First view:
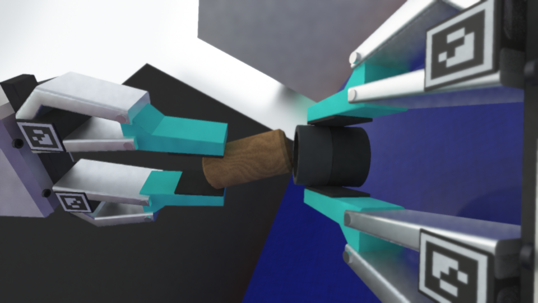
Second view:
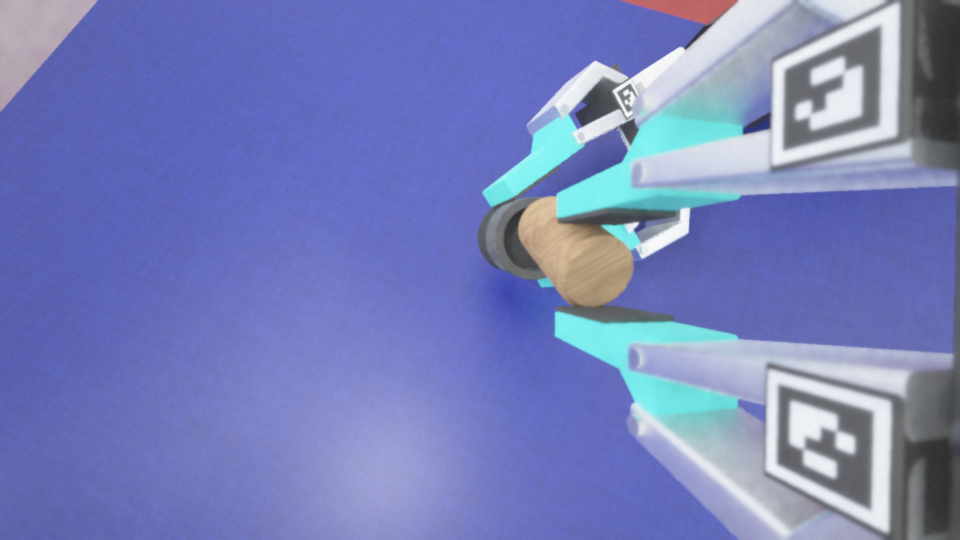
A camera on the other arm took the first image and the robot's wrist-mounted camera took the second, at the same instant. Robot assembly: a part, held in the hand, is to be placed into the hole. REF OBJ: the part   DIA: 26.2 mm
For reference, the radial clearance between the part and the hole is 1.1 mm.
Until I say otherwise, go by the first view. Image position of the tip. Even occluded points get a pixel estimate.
[288, 149]

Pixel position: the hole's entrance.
[295, 154]

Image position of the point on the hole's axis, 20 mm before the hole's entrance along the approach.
[262, 153]

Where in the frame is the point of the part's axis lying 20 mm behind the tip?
[256, 157]

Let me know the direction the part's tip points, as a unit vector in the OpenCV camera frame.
[0.95, -0.24, -0.19]

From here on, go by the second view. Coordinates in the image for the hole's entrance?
[534, 238]

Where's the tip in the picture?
[547, 225]

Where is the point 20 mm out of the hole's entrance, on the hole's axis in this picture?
[551, 240]

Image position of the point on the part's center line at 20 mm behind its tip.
[564, 242]

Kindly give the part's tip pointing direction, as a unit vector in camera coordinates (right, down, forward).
[-0.17, -0.42, 0.89]

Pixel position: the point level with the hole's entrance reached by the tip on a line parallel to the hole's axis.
[543, 225]

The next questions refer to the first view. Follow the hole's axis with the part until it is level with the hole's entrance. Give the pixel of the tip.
[296, 149]

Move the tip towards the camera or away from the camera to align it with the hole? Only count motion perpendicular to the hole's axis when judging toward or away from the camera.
Away

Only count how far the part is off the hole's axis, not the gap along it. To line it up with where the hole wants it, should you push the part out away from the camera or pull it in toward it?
Push out

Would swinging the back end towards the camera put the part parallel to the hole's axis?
Yes

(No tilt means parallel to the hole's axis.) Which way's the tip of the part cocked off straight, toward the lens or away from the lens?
Toward

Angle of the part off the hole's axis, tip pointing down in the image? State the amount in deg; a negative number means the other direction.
-16

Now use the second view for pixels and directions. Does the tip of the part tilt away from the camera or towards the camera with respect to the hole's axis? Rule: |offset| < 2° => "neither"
neither
